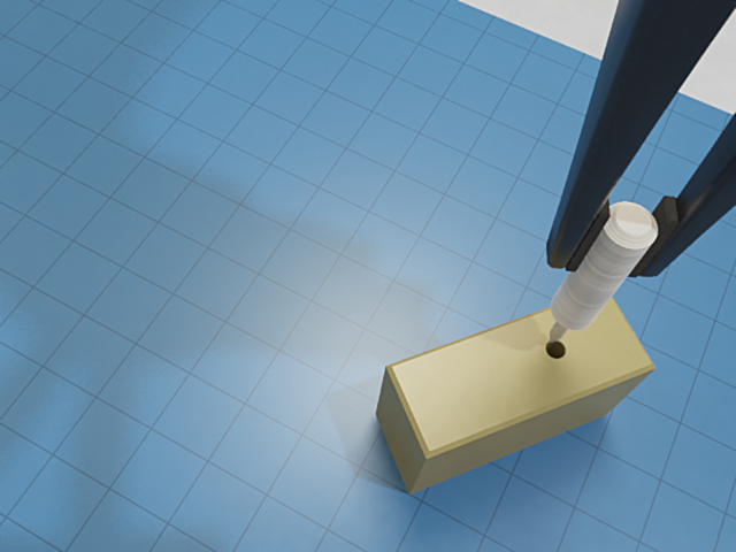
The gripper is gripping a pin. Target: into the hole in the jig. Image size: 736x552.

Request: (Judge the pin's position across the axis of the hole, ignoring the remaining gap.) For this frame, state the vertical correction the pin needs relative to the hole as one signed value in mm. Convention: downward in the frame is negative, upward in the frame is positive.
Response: -2.0 mm
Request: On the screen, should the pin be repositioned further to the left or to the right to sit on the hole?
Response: It should be repositioned further to the right.
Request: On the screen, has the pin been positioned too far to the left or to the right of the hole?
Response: It has been positioned too far to the left.
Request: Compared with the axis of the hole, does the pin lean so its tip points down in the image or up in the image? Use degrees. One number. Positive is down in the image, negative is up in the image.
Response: 0
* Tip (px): [550, 342]
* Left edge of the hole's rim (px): [546, 349]
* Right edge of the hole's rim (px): [565, 349]
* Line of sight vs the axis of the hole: 28 deg
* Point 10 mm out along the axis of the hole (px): [566, 334]
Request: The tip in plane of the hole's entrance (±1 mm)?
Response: Yes
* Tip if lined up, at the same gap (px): [555, 349]
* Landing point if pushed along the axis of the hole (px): [550, 342]
